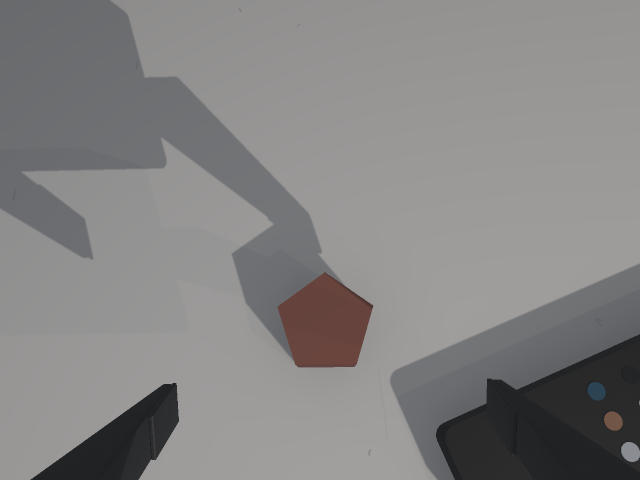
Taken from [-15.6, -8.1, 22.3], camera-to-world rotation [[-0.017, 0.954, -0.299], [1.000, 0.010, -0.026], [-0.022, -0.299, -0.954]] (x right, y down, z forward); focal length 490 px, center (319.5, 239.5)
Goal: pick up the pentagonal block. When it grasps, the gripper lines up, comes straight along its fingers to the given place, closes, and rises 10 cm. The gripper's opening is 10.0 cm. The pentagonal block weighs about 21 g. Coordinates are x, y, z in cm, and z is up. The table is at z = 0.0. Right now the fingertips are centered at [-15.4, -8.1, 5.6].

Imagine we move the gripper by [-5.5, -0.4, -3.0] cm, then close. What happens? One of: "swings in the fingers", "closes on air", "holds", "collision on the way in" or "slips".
closes on air

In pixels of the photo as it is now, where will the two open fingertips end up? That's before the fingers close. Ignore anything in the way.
[202, 261] and [442, 256]

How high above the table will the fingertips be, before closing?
2.6 cm
